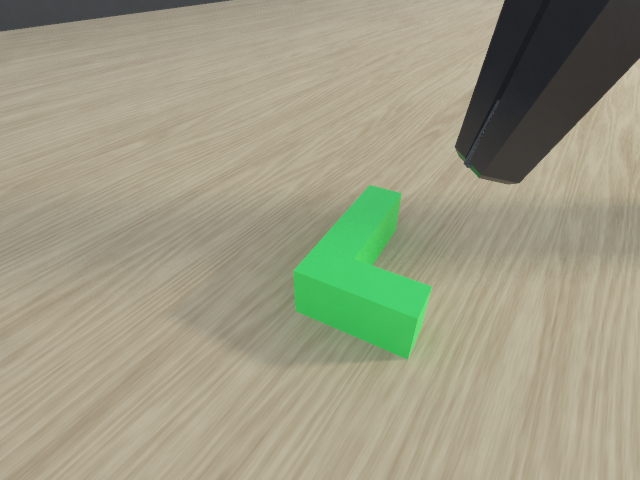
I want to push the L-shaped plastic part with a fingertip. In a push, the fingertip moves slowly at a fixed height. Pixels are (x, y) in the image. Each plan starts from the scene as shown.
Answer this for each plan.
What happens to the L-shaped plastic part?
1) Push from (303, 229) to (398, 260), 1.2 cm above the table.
It slides, and turns clockwise by about 40° (seen from above).
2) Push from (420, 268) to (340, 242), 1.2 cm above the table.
It slides, and turns counterclockwise by about 30° (seen from above).
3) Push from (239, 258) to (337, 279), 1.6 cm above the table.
It slides, and turns counterclockwise by about 25° (seen from above).
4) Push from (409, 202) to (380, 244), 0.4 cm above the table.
It slides along with almost no turn.
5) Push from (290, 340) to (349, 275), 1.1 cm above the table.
It slides along with almost no turn.
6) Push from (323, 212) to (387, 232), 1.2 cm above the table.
It slides, and turns clockwise by about 35° (seen from above).
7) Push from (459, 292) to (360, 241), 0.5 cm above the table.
It slides, and turns counterclockwise by about 25° (seen from above).
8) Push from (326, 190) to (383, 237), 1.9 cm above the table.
It slides, and turns clockwise by about 40° (seen from above).
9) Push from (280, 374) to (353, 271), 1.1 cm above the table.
It slides along with almost no turn.
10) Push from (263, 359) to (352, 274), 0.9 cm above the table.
It slides along with almost no turn.
